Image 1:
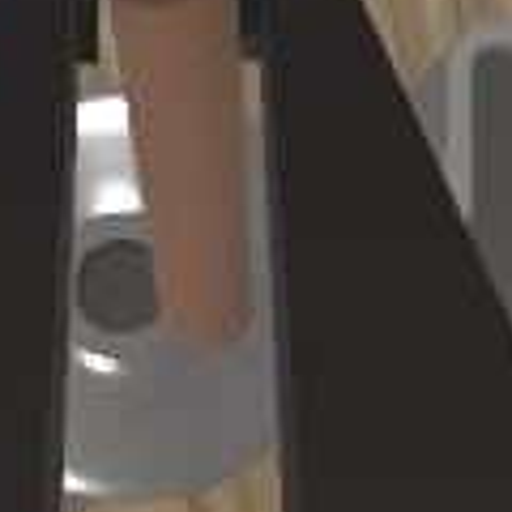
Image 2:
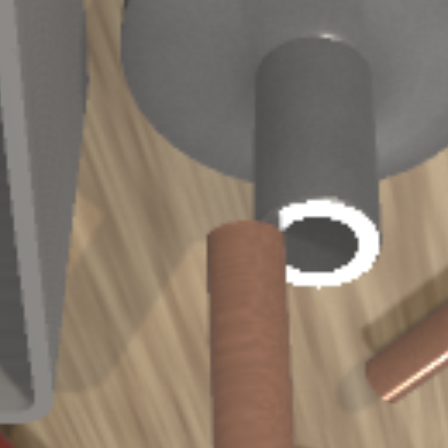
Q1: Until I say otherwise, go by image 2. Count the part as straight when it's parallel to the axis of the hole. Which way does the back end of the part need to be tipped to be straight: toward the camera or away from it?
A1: The back end needs to be tipped toward the camera.

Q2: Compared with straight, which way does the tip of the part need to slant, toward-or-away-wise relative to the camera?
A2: Away from the camera

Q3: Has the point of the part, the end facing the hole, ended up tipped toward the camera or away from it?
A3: Toward the camera

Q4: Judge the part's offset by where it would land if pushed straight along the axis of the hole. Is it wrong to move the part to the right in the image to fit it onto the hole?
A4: No

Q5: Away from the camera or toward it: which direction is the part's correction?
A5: Away from the camera.

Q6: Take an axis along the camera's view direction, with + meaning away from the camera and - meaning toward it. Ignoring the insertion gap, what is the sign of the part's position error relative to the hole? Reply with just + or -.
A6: -

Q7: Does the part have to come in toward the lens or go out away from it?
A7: out

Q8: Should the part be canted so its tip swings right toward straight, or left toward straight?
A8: Right
